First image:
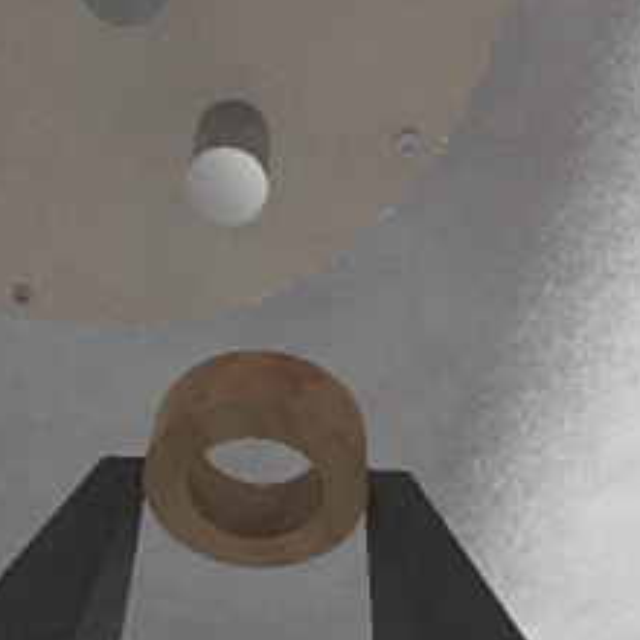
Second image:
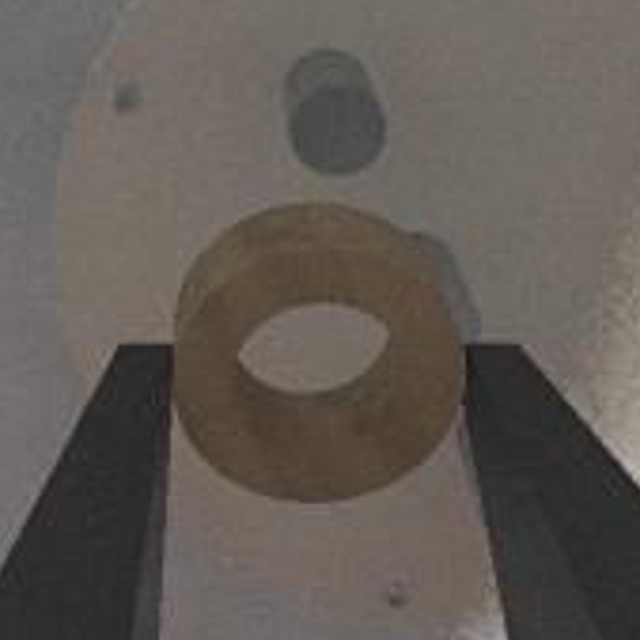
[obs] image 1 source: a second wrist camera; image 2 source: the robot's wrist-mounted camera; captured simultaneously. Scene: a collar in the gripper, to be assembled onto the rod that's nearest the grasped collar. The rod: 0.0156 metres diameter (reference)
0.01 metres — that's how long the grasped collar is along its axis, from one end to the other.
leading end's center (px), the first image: [260, 437]
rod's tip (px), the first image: [226, 187]
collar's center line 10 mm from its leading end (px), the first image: [255, 488]
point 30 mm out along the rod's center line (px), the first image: [214, 270]
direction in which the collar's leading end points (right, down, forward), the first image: [0.06, -0.62, 0.78]
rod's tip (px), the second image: [338, 131]
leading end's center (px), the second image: [309, 323]
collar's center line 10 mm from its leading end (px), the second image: [319, 379]
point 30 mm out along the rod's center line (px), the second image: [357, 201]
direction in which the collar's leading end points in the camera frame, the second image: [-0.03, -0.33, 0.94]
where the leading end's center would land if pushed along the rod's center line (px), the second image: [282, 119]
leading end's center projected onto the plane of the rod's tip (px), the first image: [273, 199]

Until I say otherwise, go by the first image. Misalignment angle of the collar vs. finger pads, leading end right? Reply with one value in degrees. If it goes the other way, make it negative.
2

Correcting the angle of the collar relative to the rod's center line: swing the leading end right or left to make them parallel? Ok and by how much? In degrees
2° left

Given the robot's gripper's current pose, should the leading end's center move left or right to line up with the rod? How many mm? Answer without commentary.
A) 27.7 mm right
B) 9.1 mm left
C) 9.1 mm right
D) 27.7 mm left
B

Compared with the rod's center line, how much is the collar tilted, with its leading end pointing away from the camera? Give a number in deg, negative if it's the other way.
3

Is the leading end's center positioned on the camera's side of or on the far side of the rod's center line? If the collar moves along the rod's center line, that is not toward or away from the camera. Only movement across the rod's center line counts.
far side

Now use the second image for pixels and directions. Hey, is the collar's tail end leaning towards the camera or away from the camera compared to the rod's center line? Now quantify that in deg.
3° away
